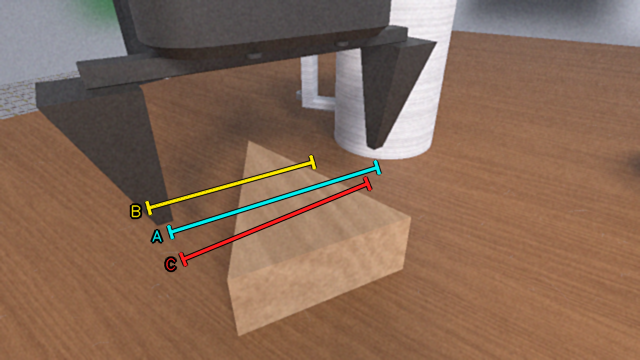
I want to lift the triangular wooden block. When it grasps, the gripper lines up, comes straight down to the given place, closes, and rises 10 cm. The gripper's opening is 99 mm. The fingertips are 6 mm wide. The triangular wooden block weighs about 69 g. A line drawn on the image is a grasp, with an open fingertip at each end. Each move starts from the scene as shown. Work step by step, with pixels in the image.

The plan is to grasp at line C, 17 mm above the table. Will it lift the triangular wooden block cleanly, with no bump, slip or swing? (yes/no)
Open fingertips: (183, 259) and (367, 183)
Way in: clear.
The fingers overlap it by 12 mm from their tips.
Width at the pads: 51 mm
Once gripped, the pads press on it about 20° from head-on.
Weight: about 69 g
Center of mass: (294, 224), 5 mm horizontally from the middle of where it's gripped
The pads can hold that.
Answer: yes

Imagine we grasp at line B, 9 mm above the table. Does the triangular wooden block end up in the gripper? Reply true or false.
Open fingertips: (148, 208) and (312, 162)
Way in: clear.
The fingers overlap it by 20 mm from their tips.
Width at the pads: 11 mm
Once gripped, the pads press on it about 20° from head-on.
Weight: about 69 g
Center of mass: (294, 224), 58 mm horizontally from the middle of where it's gripped
The pads can hold that.
Answer: true
